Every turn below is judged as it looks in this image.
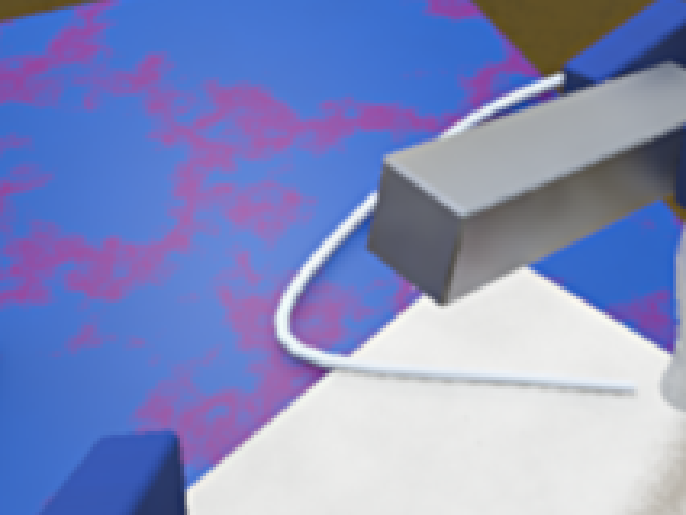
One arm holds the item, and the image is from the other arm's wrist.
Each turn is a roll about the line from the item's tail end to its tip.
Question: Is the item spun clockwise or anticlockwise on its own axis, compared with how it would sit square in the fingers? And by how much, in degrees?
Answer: 4° clockwise
